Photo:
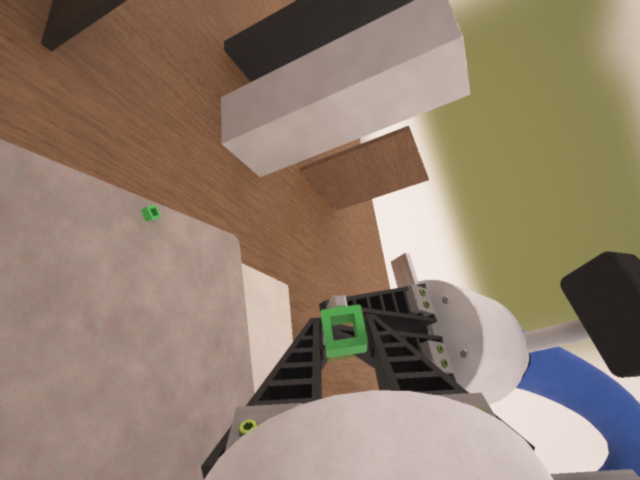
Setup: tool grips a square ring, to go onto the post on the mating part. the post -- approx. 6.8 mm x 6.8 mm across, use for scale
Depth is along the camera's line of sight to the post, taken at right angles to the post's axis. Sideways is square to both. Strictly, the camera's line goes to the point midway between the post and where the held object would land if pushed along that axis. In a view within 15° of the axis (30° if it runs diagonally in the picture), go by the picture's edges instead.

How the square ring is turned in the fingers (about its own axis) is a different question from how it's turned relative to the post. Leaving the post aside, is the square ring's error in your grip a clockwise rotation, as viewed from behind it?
No
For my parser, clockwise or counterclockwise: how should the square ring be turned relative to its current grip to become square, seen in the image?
clockwise
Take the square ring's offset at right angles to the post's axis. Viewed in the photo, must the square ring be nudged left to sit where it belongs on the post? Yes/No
Yes
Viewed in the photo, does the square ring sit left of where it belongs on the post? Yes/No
No
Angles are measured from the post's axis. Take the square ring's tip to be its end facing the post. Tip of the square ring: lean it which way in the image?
Left
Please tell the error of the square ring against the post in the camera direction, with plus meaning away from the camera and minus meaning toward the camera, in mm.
-15.3 mm
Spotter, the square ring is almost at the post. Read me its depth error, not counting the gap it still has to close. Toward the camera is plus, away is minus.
+15.3 mm
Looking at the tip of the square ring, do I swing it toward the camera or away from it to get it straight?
Toward
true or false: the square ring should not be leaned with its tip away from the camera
true
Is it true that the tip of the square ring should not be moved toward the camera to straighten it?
No
